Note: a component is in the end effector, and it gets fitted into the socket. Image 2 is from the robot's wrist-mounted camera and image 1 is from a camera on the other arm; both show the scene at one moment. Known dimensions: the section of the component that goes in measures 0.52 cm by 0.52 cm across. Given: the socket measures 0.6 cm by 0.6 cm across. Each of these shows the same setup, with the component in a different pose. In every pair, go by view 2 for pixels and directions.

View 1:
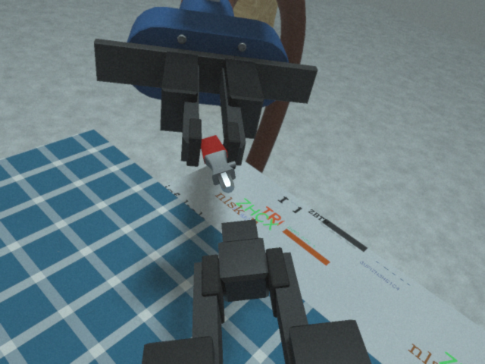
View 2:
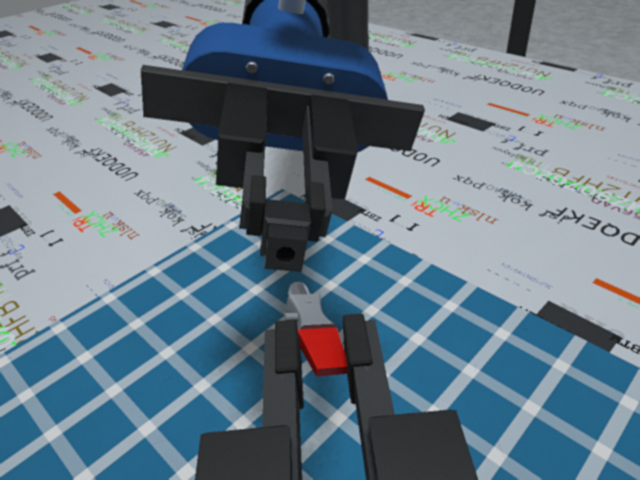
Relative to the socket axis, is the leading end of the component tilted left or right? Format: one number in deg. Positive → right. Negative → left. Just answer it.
-13
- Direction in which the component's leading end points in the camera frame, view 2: [-0.30, -0.54, 0.79]

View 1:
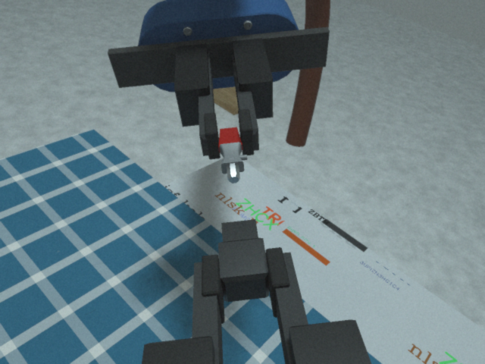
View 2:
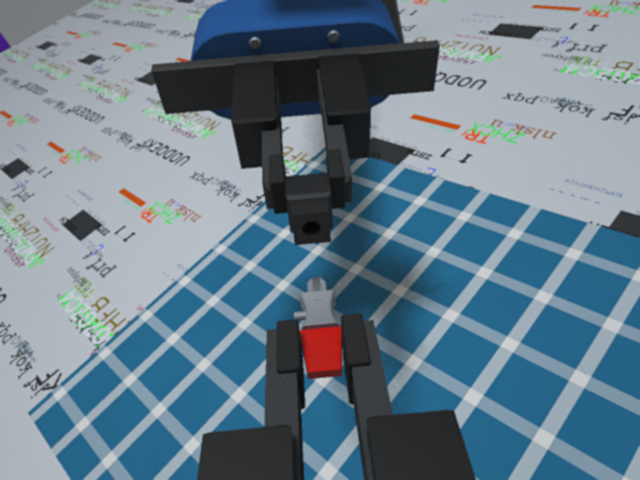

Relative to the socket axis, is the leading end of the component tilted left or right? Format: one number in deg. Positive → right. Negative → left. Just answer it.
0
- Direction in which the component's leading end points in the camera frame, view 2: [-0.07, -0.60, 0.80]

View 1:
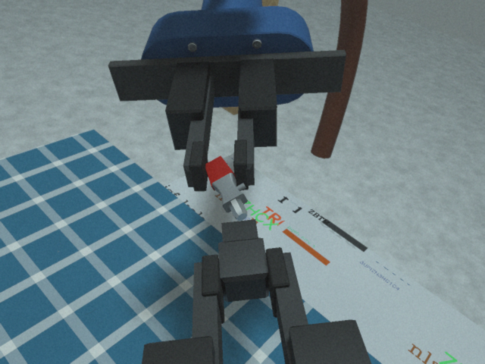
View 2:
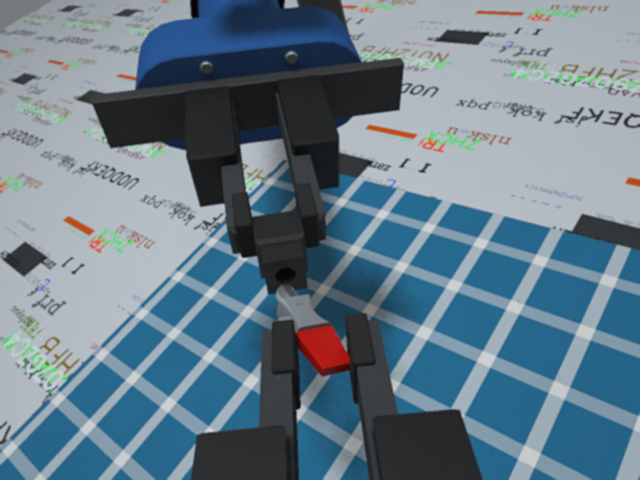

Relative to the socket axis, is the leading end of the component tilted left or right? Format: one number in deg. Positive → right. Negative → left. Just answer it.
-17
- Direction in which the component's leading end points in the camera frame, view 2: [-0.45, -0.50, 0.74]

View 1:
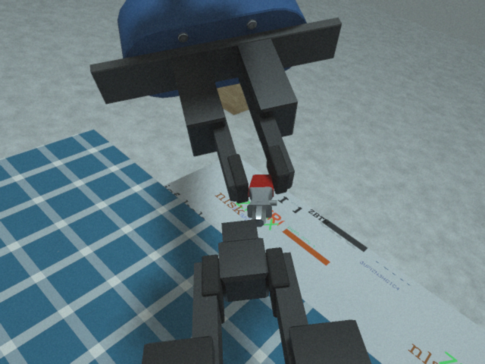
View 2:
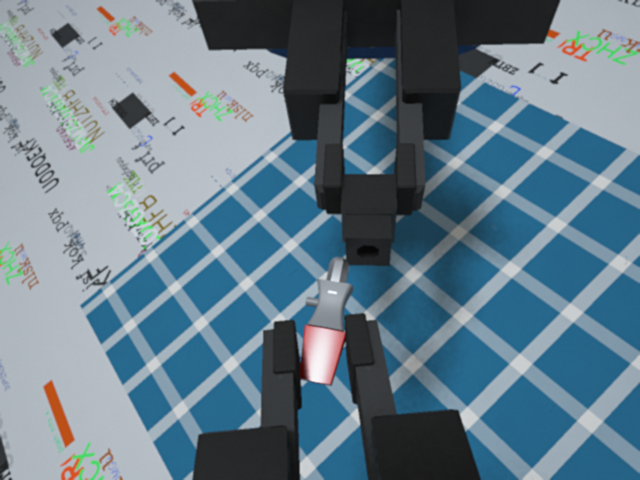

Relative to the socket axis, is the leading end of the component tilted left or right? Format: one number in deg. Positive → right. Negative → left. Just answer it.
+8
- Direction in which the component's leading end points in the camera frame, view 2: [0.21, -0.90, 0.39]

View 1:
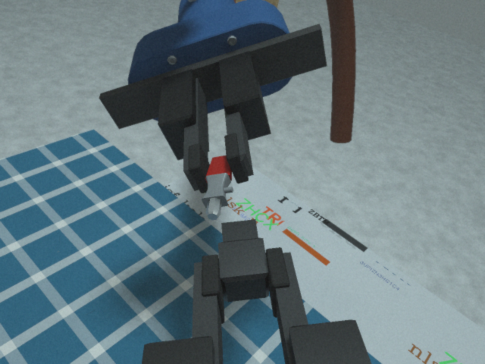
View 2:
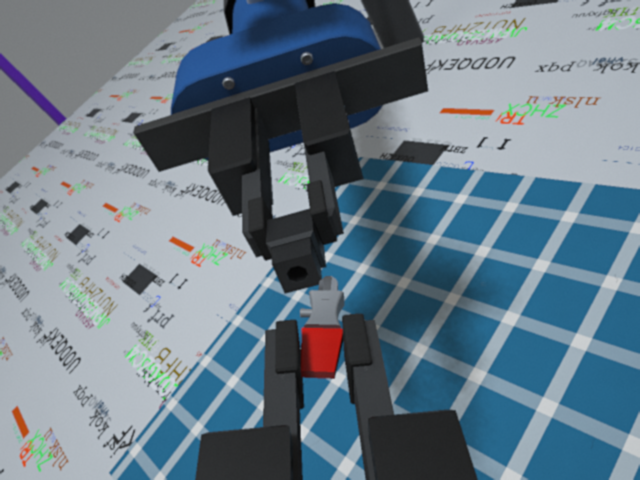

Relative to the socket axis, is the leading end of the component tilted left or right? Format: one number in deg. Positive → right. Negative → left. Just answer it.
+9
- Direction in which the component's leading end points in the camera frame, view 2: [0.10, -0.62, 0.78]
